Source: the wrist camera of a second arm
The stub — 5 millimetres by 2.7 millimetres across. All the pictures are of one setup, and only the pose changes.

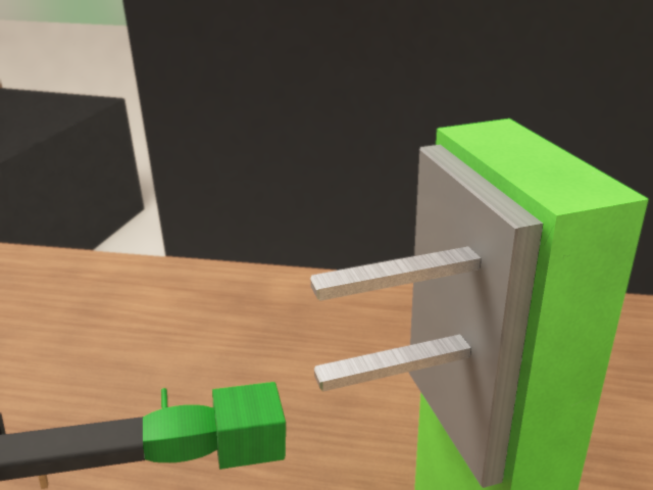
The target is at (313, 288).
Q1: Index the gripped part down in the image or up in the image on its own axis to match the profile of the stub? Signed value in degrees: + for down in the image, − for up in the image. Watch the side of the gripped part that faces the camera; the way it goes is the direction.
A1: -1
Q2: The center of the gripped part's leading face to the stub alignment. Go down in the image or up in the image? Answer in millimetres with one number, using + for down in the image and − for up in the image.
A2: -24.0
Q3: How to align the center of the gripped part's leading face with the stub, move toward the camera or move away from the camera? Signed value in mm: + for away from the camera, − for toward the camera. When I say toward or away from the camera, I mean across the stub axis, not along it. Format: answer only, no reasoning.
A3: -21.2
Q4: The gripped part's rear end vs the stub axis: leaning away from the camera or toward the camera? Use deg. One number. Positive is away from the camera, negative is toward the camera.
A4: 0
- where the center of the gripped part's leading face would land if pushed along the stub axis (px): (317, 411)
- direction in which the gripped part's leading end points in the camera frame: [0.97, -0.07, 0.23]
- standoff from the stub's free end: 8.2 mm

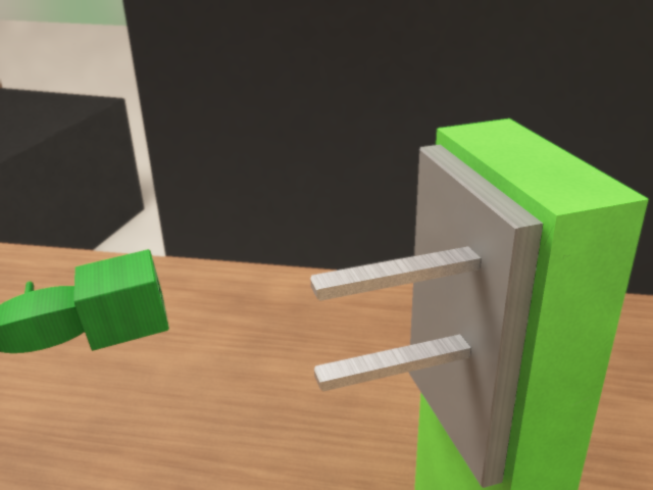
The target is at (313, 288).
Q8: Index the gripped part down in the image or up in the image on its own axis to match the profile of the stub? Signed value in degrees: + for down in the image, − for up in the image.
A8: 1
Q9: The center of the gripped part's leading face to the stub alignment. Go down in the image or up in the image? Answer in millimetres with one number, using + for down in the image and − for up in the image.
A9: 5.2
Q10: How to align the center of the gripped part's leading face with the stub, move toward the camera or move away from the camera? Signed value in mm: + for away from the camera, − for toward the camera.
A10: -2.2
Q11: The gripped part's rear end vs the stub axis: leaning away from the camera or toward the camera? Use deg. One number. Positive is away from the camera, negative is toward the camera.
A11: 2
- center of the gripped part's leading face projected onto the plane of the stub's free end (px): (306, 262)
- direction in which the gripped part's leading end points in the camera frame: [0.95, -0.24, 0.22]
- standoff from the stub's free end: 27.8 mm

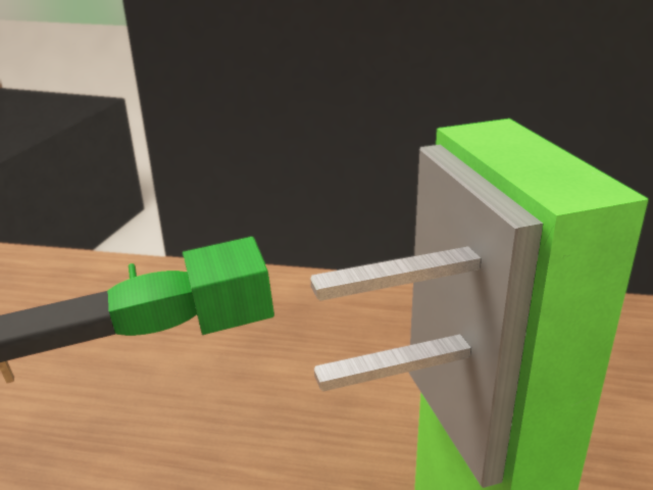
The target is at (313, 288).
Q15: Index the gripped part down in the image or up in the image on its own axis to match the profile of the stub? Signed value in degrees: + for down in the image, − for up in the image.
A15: -2
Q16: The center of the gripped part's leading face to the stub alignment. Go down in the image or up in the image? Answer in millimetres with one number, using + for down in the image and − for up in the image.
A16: 4.0
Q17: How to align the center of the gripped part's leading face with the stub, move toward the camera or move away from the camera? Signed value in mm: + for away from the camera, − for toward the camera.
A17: -1.0
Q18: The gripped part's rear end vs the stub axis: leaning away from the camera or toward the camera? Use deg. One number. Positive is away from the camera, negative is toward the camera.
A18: 2
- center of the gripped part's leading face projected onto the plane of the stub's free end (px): (308, 267)
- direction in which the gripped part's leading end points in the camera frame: [0.95, -0.22, 0.22]
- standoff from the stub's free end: 8.8 mm

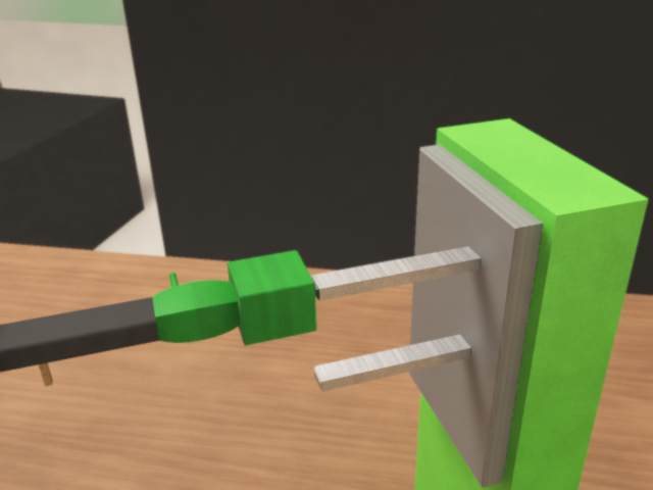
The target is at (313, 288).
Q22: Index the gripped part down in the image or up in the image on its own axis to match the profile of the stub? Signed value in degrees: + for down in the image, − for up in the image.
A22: 0
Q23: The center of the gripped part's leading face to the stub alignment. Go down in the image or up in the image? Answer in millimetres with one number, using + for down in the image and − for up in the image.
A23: 0.0
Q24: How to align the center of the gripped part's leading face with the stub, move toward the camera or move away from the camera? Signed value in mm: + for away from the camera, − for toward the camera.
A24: 0.0
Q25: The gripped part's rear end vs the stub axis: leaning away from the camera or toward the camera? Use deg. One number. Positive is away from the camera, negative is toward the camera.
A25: 0
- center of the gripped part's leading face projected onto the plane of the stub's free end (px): (313, 288)
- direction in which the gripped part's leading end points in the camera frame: [0.95, -0.17, 0.25]
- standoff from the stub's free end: 1.4 mm

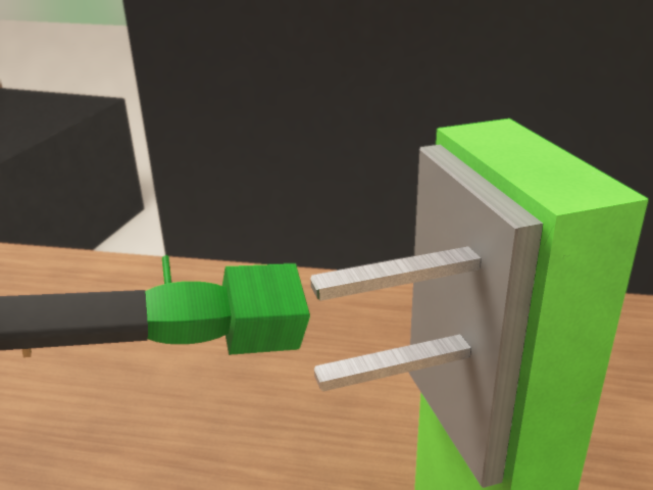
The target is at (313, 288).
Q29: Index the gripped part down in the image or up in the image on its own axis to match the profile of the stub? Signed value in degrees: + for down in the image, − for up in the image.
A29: -18
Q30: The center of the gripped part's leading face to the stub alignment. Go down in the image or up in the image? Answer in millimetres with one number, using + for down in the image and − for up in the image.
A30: -2.8
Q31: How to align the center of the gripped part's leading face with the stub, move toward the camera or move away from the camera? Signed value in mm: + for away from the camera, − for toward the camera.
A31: -1.7
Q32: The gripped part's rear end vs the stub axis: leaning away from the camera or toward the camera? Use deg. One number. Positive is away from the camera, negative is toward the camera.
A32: -5
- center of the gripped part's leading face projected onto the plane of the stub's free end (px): (314, 303)
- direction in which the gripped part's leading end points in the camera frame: [0.95, -0.02, 0.32]
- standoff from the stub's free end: 3.3 mm
